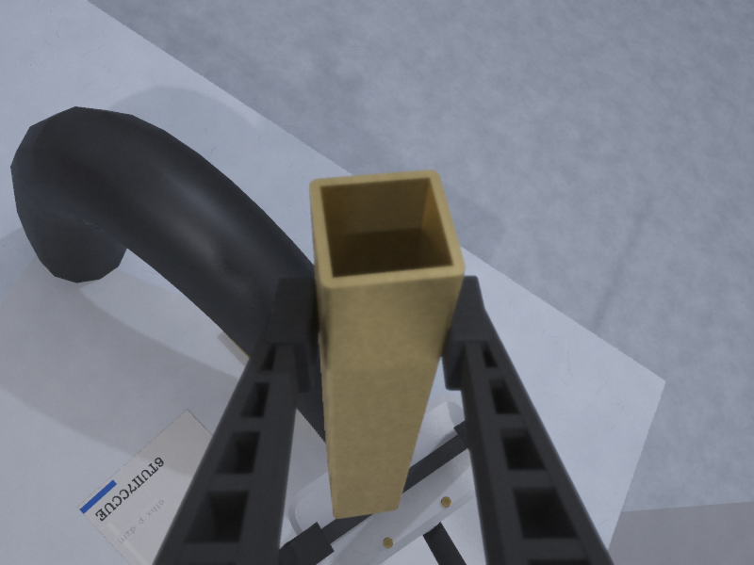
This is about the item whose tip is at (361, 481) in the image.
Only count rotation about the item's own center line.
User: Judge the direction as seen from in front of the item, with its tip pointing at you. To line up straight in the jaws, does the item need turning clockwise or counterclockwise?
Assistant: counterclockwise
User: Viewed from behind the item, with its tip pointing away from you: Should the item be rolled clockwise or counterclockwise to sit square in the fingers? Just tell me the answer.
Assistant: clockwise
